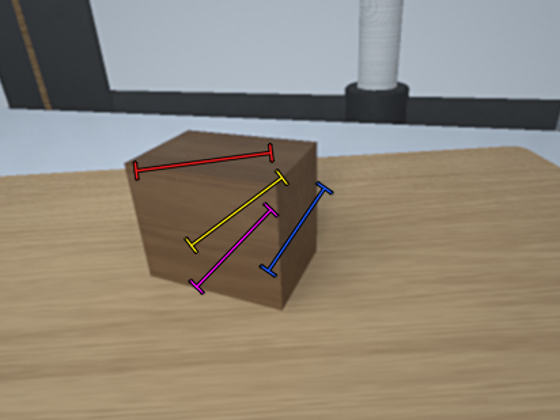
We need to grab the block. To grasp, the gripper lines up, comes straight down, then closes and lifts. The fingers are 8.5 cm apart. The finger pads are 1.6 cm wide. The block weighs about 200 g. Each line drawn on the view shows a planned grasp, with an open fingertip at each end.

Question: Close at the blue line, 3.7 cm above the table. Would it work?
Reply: Yes.
